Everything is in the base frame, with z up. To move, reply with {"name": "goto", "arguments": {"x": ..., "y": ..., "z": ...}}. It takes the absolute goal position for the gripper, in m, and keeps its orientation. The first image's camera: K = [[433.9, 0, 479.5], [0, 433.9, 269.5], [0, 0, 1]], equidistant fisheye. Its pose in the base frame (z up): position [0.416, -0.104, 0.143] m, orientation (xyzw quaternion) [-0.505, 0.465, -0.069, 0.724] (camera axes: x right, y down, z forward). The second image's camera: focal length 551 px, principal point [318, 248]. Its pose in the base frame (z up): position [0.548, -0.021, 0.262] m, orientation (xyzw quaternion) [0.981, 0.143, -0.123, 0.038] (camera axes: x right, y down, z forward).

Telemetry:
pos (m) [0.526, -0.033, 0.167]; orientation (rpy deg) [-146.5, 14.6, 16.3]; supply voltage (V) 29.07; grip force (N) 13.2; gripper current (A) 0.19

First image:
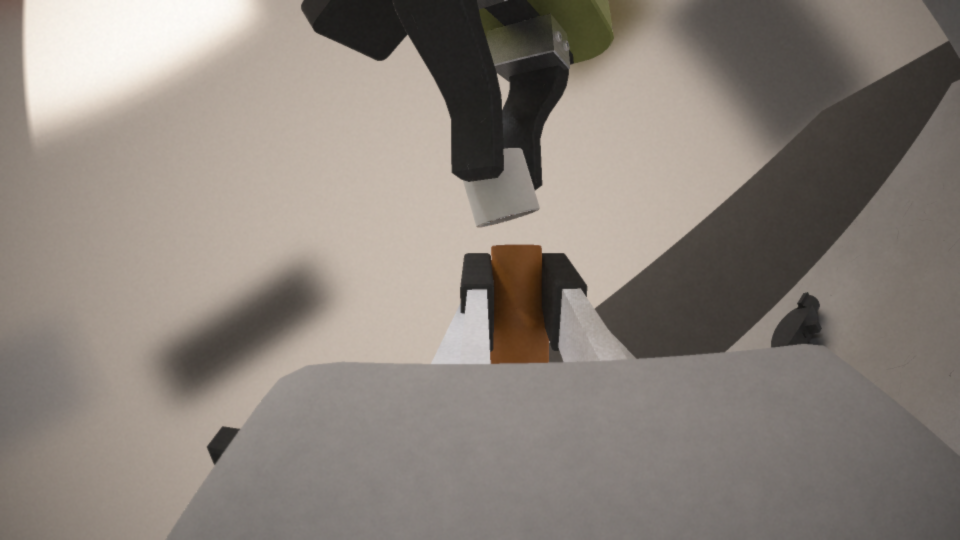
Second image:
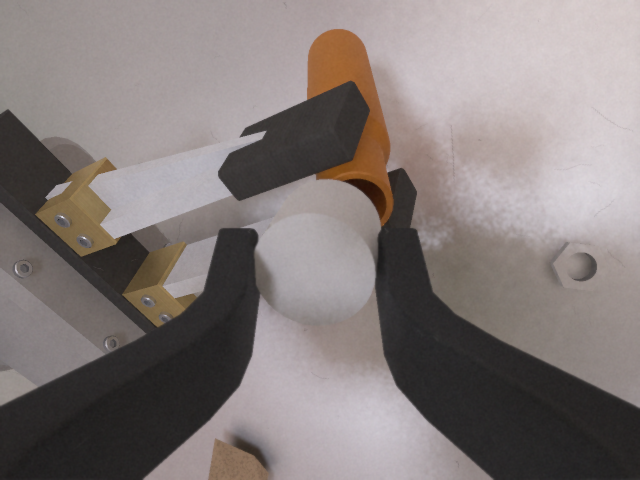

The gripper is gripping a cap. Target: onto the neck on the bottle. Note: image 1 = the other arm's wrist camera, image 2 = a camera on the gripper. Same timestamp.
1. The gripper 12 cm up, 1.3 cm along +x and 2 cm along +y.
{"name": "goto", "arguments": {"x": 0.539, "y": -0.013, "z": 0.287}}
